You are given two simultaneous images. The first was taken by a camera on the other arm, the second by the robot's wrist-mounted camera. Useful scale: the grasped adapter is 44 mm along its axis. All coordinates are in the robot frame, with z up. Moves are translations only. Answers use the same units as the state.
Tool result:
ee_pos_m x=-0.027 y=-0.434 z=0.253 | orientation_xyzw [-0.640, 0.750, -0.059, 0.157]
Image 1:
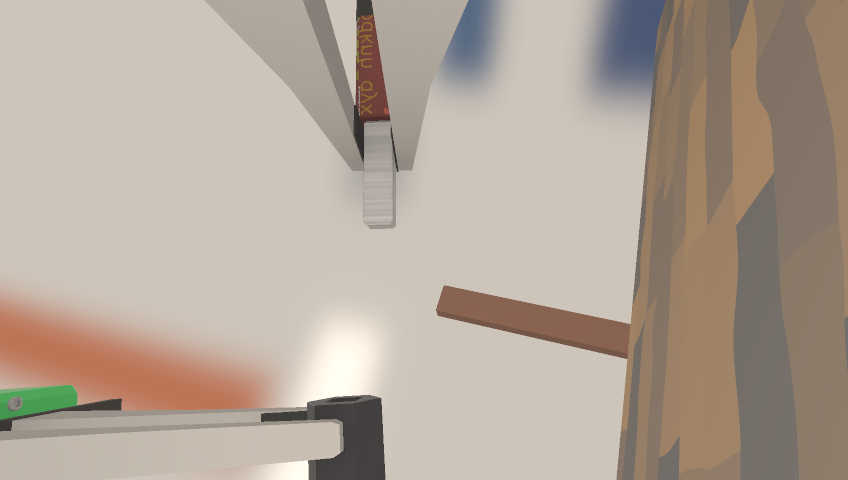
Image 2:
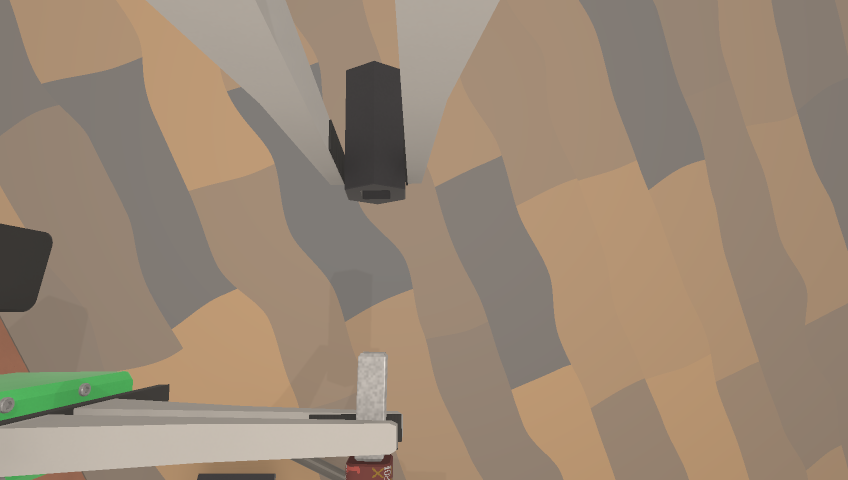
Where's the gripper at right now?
x=-0.027 y=-0.434 z=0.253
